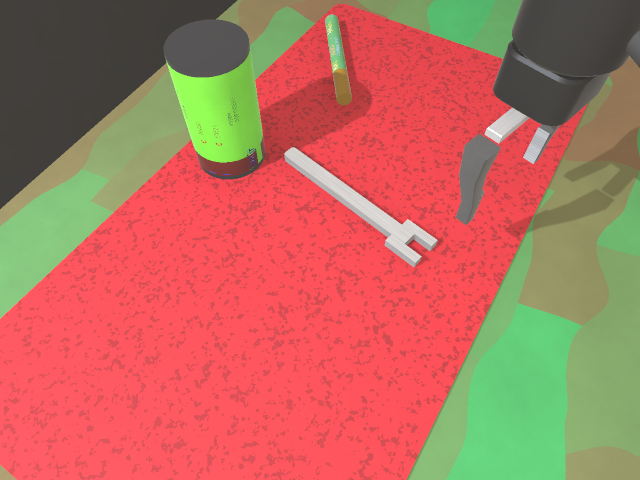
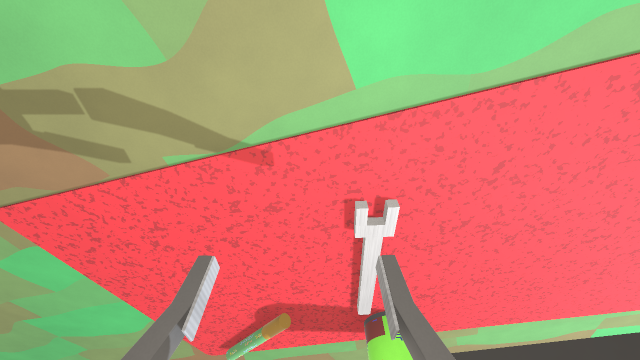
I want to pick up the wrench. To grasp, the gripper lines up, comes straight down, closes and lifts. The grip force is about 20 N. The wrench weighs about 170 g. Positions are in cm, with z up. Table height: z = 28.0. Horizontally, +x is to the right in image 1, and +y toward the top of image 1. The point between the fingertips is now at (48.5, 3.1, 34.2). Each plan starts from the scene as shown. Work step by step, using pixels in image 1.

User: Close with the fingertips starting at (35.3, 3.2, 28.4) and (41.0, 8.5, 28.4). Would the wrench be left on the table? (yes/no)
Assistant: Open fingertips: (326, 228) and (387, 181)
Their height above the table: 0.4 cm
Way in: clear.
The fingers overlap it by 0.4 cm from their tips.
Width at the pads: 1.4 cm
Once gripped, the pads press on it head-on.
Weight: about 170 g
Center of mass: (358, 204), 0.1 cm horizontally from the middle of where it's gripped
The pads can hold that.
Answer: no

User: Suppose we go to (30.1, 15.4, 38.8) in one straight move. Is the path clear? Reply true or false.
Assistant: Path of the gripper's tip: (498, 187) to (263, 37)
Height above the table: 6.2 cm to 10.8 cm
After 19.5 cm, a finger hits the can at (238, 59).
Answer: false

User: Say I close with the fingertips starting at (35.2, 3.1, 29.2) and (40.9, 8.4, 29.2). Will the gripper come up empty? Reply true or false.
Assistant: Open fingertips: (325, 224) and (387, 177)
Their height above the table: 1.2 cm
Way in: clear.
Between the pads: nothing. They close 0.3 cm short of it.
Answer: true

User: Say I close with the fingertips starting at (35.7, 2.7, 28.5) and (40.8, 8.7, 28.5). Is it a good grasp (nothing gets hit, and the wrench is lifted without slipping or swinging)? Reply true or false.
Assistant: Open fingertips: (331, 232) and (384, 179)
Their height above the table: 0.5 cm
Way in: clear.
The fingers overlap it by 0.3 cm from their tips.
Width at the pads: 1.4 cm
Once gripped, the pads press on it head-on.
Weight: about 170 g
Center of mass: (358, 204), 0.1 cm horizontally from the middle of where it's gripped
The pads can hold that.
Answer: true

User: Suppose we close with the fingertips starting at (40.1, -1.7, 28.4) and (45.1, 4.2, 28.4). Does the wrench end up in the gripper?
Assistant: Open fingertips: (385, 278) and (438, 219)
Their height above the table: 0.4 cm
Way in: clear.
The fingers overlap it by 0.4 cm from their tips.
Width at the pads: 3.0 cm
Once gripped, the pads press on it head-on.
Weight: about 170 g
Center of mass: (358, 204), 6.3 cm horizontally from the middle of where it's gripped
The pads can hold that.
Answer: Yes

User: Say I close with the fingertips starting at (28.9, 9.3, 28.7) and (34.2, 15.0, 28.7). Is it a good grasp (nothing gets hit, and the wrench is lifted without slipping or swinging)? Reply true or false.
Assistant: Open fingertips: (258, 173) and (314, 129)
Their height above the table: 0.7 cm
Way in: the body of the gripper hits the can at (237, 60).
Answer: false

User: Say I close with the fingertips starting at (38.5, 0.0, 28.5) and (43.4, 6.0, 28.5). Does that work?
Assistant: Open fingertips: (365, 259) and (416, 201)
Their height above the table: 0.5 cm
Way in: clear.
The fingers overlap it by 0.3 cm from their tips.
Width at the pads: 2.2 cm
Once gripped, the pads press on it head-on.
Weight: about 170 g
Center of mass: (358, 204), 4.1 cm horizontally from the middle of where it's gripped
The pads can hold that.
Answer: Yes.
